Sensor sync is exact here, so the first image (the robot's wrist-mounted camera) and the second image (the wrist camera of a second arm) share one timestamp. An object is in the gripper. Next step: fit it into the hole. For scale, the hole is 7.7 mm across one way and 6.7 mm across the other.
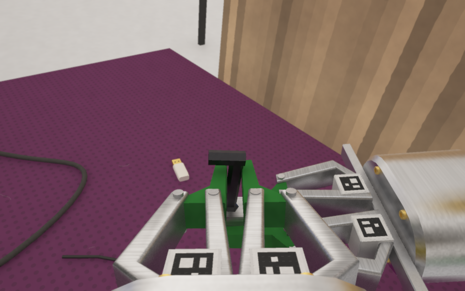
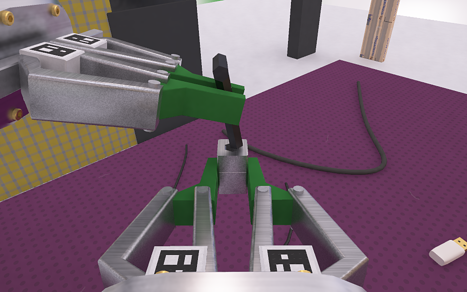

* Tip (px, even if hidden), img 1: (230, 202)
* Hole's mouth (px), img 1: (230, 206)
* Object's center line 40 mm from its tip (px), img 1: (237, 158)
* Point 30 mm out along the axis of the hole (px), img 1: (232, 167)
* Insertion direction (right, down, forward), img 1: [-0.03, 0.80, 0.60]
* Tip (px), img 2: (236, 145)
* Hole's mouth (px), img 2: (232, 147)
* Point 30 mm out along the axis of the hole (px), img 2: (232, 91)
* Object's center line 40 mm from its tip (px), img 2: (220, 71)
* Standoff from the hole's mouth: 0.7 mm
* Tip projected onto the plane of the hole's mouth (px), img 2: (236, 146)
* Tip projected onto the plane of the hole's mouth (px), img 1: (230, 203)

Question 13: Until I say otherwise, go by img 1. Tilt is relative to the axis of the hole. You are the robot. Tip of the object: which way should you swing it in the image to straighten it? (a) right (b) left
a

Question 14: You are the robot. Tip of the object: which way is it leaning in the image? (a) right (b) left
b

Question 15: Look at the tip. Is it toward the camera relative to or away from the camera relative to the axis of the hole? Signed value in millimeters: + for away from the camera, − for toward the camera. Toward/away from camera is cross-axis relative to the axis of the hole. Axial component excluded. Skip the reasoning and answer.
2.1

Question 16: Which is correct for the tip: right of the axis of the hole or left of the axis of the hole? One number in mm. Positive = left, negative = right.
0.5

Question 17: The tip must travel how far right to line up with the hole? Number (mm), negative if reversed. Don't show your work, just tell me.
0.5

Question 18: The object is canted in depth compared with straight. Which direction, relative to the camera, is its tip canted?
Away from the camera

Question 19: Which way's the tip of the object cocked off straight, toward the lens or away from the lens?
Away
